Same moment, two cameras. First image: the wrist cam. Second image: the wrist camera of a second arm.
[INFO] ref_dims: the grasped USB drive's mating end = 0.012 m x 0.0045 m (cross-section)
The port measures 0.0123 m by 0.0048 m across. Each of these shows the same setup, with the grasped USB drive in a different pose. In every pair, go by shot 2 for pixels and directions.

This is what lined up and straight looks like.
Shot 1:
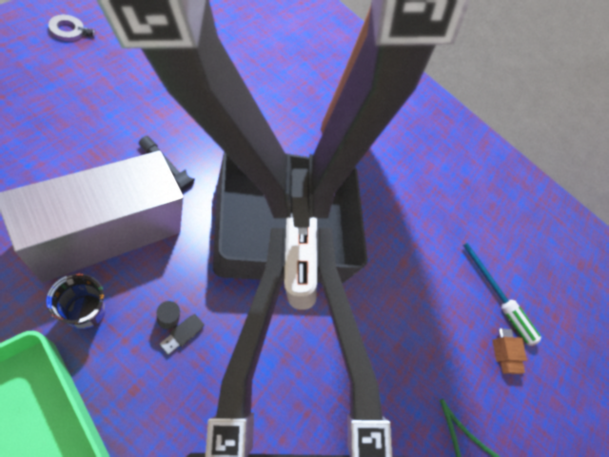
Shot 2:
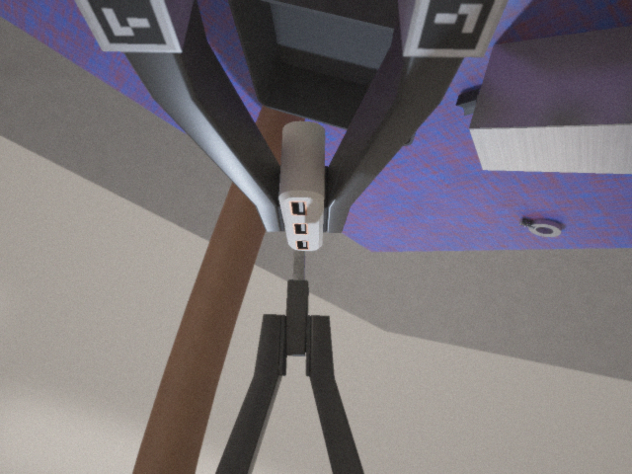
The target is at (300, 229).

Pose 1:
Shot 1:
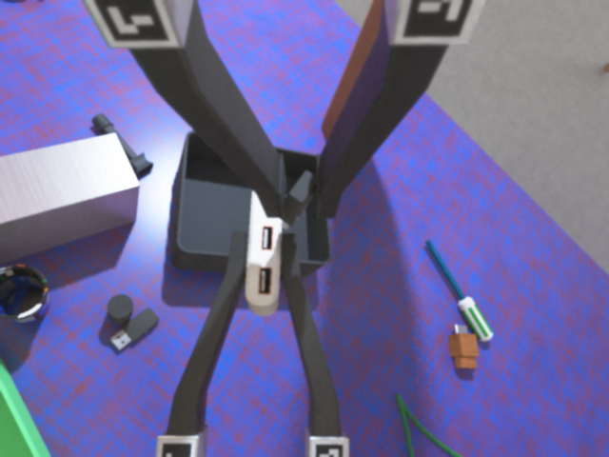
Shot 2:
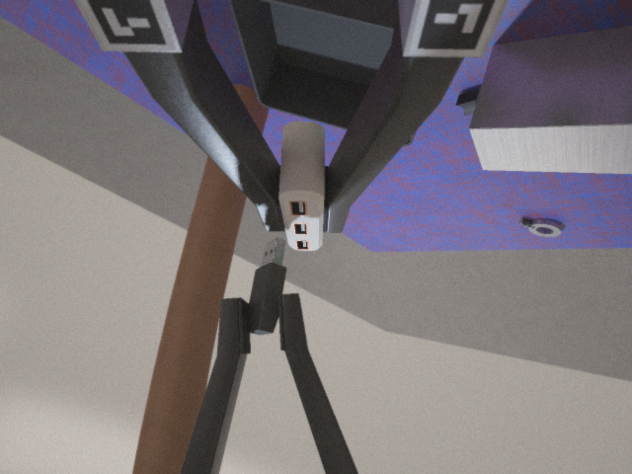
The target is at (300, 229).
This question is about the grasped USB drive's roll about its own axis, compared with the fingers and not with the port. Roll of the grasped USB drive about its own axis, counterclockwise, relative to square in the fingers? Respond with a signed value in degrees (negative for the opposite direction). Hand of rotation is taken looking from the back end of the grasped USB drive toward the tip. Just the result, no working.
-32

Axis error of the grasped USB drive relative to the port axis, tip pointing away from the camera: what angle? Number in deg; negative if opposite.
2

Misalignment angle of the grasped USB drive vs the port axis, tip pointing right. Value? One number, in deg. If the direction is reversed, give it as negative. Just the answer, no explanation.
7

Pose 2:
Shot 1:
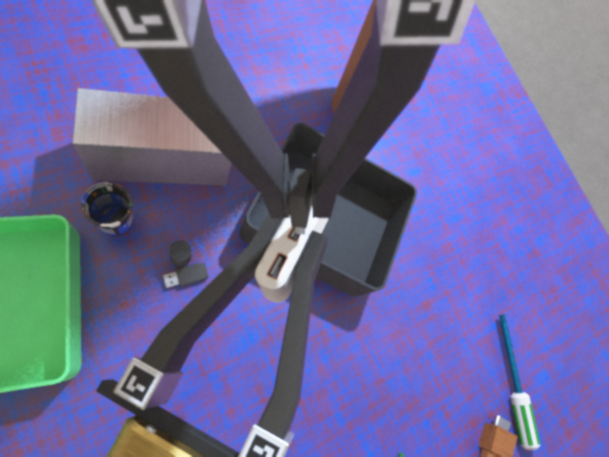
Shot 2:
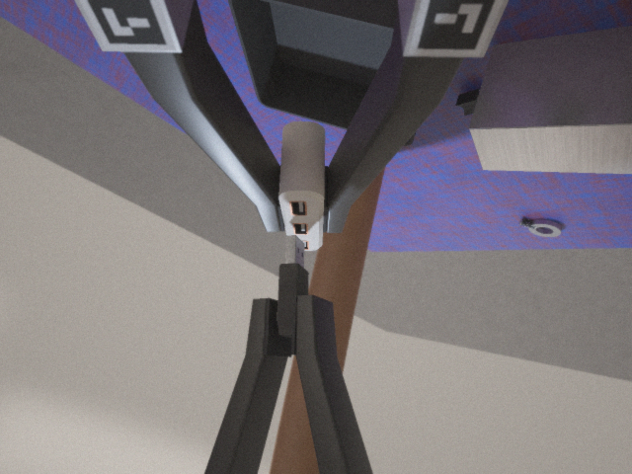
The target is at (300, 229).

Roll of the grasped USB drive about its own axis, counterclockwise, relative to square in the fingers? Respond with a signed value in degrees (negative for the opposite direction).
-11

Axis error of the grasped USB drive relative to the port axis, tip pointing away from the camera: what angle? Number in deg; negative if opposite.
-1

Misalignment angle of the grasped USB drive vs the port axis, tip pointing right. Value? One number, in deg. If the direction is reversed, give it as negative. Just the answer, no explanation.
0

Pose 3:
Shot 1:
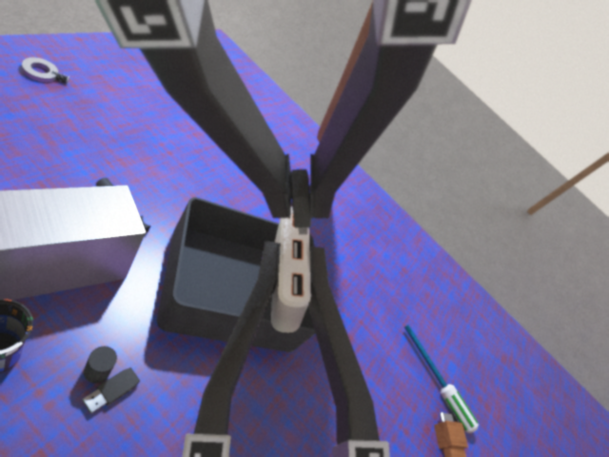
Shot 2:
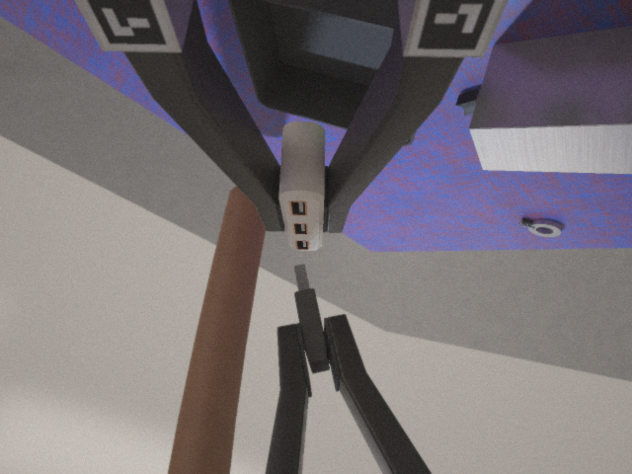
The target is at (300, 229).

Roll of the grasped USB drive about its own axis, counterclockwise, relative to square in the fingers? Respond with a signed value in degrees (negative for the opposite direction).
3

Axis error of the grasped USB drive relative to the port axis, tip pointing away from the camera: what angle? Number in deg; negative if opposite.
16

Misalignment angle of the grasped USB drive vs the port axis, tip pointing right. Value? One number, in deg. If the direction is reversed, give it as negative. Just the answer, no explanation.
-12
